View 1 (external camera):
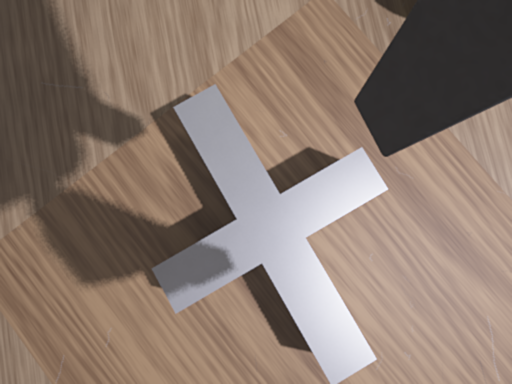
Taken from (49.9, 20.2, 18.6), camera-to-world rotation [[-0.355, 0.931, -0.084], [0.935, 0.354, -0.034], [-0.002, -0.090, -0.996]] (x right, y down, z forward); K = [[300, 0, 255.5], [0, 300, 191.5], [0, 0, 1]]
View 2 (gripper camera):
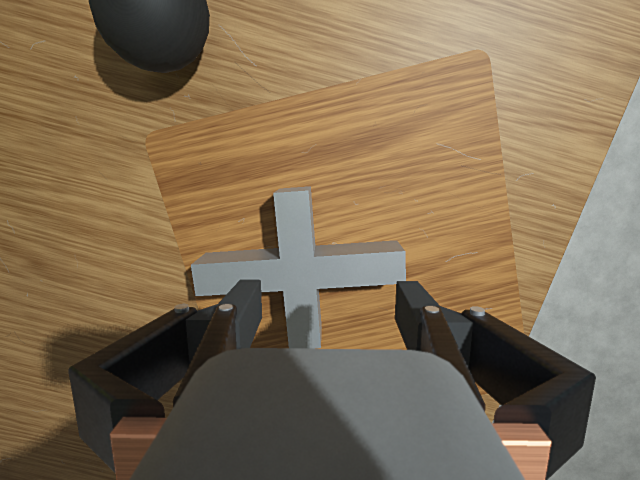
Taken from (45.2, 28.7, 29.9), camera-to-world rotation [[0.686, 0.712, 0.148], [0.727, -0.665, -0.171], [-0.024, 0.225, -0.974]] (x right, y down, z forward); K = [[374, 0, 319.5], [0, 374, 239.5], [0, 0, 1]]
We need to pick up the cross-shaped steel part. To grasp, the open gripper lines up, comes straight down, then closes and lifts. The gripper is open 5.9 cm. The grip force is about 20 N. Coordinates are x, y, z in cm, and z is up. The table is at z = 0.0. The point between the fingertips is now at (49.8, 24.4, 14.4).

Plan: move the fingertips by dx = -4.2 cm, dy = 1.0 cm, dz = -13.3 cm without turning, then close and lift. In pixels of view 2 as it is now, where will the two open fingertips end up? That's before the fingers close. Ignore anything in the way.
(262, 188) and (339, 188)

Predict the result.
It swings in the fingers, since they grip too far from its center of mass.

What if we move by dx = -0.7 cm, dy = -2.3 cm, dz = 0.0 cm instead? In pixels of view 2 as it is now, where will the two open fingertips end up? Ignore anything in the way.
(215, 321) and (346, 322)

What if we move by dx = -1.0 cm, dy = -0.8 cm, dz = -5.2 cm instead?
(255, 262) and (357, 263)

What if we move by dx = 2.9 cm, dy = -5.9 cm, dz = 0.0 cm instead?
(218, 419) and (341, 421)

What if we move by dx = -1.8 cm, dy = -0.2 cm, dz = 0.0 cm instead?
(230, 274) and (365, 275)

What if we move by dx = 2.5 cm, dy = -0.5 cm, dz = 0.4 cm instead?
(291, 349) and (425, 350)

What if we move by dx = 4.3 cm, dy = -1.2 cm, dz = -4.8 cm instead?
(313, 331) and (414, 332)

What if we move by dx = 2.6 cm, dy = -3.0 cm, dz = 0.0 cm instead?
(256, 378) and (382, 380)

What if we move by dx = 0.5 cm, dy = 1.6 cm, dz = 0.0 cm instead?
(295, 284) and (431, 285)
